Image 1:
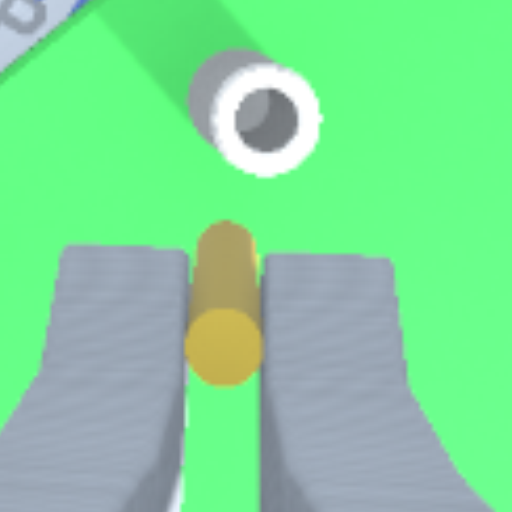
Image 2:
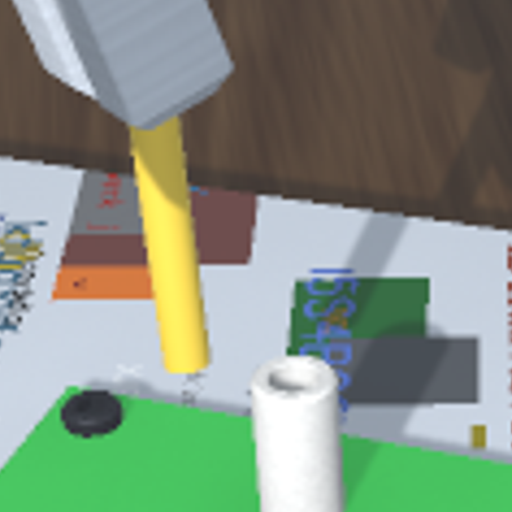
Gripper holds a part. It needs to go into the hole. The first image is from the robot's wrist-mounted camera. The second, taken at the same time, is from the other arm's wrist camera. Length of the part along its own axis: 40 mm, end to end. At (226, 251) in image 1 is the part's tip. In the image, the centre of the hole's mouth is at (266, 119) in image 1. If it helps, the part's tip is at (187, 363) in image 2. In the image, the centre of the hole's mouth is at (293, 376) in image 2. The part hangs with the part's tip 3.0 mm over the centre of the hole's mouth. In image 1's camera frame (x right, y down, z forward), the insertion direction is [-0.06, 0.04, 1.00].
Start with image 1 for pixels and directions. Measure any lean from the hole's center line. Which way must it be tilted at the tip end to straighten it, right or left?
left
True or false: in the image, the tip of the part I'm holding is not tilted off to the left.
True
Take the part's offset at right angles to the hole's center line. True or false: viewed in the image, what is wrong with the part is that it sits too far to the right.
False
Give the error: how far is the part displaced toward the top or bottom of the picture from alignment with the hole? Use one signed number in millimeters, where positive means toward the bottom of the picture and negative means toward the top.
+8.7 mm
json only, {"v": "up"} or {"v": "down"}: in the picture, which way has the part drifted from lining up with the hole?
{"v": "down"}
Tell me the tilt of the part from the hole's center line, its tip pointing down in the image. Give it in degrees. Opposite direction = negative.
+1
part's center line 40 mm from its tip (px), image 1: (224, 347)
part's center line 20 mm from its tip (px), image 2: (157, 151)
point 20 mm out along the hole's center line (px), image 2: (279, 179)
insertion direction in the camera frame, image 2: [0.06, 0.81, 0.59]
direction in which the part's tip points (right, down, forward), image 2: [0.11, 0.87, 0.48]
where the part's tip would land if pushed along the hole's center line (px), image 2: (190, 391)
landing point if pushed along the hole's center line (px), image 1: (220, 245)
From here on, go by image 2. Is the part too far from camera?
No
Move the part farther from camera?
Yes
